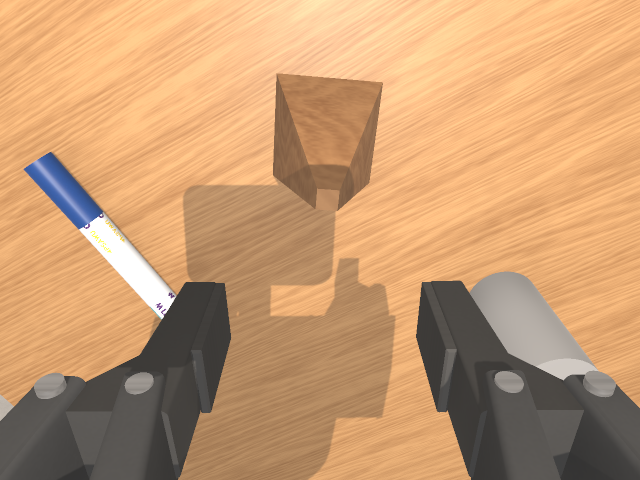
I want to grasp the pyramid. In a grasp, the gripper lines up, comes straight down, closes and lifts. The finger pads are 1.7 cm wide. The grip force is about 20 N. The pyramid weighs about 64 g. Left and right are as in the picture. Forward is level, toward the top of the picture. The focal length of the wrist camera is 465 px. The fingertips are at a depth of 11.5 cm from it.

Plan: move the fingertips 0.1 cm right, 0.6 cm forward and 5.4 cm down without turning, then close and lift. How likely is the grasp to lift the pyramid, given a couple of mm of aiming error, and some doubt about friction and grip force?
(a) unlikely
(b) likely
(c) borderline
c
